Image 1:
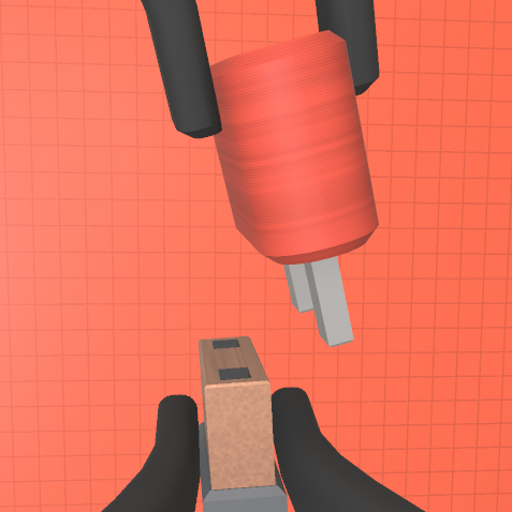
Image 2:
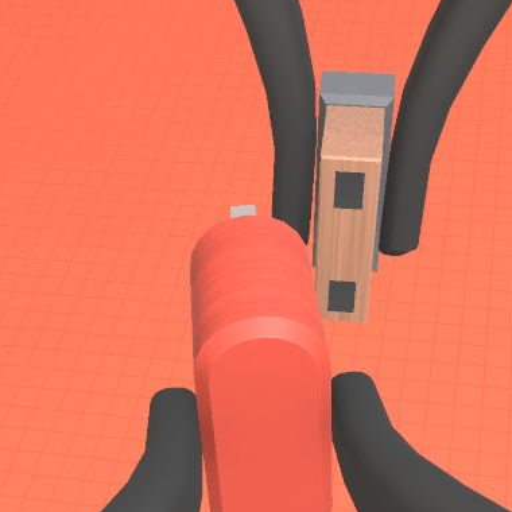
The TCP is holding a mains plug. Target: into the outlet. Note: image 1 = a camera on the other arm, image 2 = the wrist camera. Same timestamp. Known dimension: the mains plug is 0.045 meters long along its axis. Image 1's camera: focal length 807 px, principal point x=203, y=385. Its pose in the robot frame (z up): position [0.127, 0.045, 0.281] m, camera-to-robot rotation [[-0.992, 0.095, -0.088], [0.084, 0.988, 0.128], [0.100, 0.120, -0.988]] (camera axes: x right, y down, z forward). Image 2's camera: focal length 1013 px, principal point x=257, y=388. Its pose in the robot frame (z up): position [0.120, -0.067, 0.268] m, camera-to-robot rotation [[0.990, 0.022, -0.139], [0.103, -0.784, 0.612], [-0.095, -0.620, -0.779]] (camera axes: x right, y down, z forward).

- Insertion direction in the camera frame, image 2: [0.11, -0.69, 0.71]

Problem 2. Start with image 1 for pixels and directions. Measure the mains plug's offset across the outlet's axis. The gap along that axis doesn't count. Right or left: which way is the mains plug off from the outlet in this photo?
It's off to the right.

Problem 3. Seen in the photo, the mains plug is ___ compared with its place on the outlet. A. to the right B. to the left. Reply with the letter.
A

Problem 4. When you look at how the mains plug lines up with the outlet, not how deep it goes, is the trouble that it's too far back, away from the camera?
Yes
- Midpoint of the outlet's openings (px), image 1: x=229, y=357

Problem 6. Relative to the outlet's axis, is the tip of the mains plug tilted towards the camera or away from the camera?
Away

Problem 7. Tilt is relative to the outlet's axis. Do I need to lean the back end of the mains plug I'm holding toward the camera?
No.
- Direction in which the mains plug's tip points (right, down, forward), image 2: [-0.07, -0.63, 0.77]
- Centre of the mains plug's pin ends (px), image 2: x=247, y=277
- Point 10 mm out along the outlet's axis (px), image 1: x=225, y=298

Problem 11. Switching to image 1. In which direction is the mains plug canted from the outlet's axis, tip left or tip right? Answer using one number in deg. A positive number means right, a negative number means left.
+10.1
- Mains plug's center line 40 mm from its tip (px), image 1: x=268, y=82
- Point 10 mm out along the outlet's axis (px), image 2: x=341, y=282
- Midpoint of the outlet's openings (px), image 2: x=345, y=246

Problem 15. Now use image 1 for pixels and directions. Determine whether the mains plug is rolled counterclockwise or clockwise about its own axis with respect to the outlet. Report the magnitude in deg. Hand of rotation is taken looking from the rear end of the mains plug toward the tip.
Counterclockwise, 3.0°

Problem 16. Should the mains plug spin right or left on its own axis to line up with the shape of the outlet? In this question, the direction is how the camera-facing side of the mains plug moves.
Left
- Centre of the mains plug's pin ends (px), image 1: x=320, y=322
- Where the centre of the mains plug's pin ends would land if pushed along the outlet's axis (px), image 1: x=321, y=343
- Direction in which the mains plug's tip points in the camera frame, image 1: [0.25, 0.91, 0.34]
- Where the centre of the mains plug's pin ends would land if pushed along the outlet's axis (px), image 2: x=250, y=263

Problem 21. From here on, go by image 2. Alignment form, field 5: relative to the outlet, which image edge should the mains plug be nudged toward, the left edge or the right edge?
Right edge

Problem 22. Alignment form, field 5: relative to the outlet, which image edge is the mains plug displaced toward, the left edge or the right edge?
Left edge

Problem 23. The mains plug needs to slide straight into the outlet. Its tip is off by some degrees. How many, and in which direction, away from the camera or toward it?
6.2 degrees, away from the camera.

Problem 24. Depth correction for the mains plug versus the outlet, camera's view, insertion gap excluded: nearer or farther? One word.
nearer
